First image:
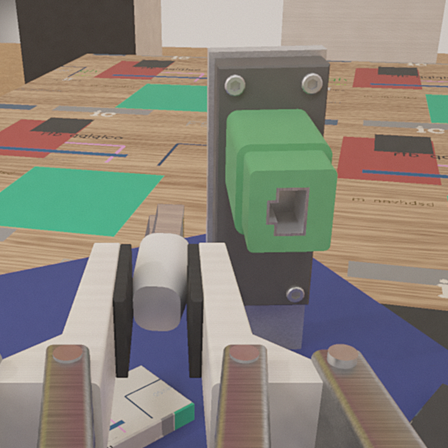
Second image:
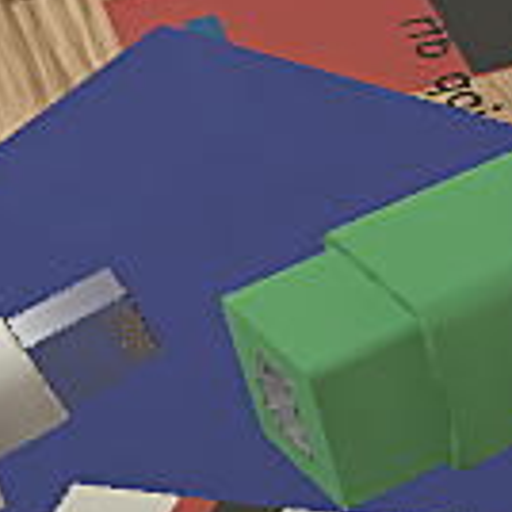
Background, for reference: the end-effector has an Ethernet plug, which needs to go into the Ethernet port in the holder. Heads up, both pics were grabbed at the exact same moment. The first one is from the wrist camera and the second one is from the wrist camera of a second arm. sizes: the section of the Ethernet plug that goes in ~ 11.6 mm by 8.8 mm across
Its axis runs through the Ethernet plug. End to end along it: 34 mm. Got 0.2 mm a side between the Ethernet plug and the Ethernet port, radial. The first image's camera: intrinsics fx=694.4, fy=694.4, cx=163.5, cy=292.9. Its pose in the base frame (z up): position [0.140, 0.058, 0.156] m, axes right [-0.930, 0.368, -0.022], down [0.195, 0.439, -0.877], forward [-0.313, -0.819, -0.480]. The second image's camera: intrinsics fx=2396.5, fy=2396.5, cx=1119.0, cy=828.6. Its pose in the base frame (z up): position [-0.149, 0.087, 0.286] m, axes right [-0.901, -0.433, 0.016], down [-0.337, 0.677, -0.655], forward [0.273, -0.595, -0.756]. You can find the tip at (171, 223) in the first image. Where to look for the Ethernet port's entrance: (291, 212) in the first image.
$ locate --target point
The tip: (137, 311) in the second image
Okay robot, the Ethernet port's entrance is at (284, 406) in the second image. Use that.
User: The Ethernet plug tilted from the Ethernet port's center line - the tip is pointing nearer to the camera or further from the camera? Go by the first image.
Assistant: nearer
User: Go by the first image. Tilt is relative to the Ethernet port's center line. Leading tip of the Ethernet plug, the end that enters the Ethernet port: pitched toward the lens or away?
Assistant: Toward the lens
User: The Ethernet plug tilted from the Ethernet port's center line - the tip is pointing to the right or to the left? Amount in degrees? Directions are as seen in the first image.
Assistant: right, 8°
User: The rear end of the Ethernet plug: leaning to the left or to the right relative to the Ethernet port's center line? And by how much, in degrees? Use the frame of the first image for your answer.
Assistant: left, 8°
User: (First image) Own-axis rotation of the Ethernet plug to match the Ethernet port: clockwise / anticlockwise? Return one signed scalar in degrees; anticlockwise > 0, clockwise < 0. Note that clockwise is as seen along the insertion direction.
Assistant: 1
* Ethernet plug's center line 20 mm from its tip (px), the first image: (163, 270)
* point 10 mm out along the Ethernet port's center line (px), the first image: (297, 227)
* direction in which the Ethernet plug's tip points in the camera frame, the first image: [0.10, -0.62, 0.78]
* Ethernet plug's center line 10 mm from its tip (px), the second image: (69, 348)
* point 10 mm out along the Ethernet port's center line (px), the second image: (213, 439)
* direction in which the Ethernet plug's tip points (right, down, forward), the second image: [0.79, -0.55, 0.27]
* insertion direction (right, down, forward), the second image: [0.74, -0.50, 0.45]
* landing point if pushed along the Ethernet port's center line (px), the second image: (167, 298)
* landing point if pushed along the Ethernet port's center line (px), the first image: (171, 216)
